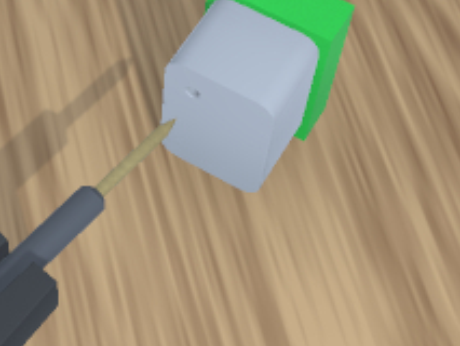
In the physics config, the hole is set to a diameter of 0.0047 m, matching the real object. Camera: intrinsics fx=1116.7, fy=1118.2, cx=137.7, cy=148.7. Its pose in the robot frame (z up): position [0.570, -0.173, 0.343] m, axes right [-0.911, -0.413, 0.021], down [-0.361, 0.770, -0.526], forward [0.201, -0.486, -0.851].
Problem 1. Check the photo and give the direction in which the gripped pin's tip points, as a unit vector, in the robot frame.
[-0.29, -0.96, 0.00]

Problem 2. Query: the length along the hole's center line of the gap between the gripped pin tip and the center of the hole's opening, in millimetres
9.5

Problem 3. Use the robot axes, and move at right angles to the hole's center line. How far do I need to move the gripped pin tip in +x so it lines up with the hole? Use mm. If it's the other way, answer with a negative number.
-0.4

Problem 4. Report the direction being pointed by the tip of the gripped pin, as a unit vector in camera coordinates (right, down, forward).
[0.66, -0.63, 0.41]

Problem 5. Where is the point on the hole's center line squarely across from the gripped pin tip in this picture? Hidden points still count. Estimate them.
[177, 113]

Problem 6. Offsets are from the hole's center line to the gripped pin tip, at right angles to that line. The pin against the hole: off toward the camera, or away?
away

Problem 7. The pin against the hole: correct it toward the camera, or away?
toward the camera

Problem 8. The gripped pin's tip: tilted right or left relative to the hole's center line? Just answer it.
Right

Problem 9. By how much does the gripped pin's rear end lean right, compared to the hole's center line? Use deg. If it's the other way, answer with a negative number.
-10

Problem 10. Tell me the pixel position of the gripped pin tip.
[175, 118]

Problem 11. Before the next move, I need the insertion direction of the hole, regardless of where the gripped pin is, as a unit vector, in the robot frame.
[-0.12, -0.99, 0.00]

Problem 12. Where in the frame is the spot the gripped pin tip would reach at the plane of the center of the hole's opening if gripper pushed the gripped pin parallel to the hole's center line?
[190, 98]

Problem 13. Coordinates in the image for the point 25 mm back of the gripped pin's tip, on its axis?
[123, 168]
